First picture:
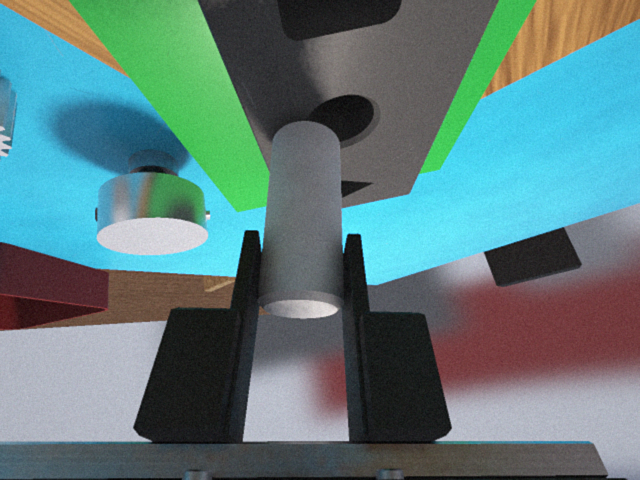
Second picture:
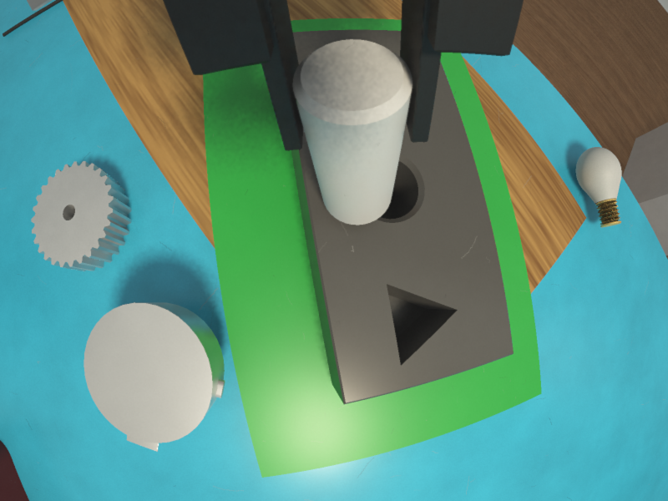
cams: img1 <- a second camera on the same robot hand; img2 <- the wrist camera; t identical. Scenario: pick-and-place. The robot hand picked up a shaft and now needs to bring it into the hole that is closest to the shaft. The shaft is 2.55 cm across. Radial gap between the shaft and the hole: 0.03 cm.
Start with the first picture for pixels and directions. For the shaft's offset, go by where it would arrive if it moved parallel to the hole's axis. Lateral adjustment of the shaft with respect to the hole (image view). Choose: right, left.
Right
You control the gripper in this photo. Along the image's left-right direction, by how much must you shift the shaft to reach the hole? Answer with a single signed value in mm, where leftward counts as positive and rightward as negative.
-14.5 mm
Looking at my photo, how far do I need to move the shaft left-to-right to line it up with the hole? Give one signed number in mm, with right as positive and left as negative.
+14.5 mm
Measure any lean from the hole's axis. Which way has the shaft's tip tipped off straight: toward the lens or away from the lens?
Away from the lens, by 10°.
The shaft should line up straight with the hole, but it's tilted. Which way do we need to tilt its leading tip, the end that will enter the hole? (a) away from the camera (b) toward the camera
b
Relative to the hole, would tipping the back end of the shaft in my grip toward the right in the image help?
Yes
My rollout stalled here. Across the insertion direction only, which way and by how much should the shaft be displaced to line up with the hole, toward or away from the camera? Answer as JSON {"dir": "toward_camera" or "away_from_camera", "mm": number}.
{"dir": "toward_camera", "mm": 1.3}
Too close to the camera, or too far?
Too far.
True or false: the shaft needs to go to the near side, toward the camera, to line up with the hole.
True
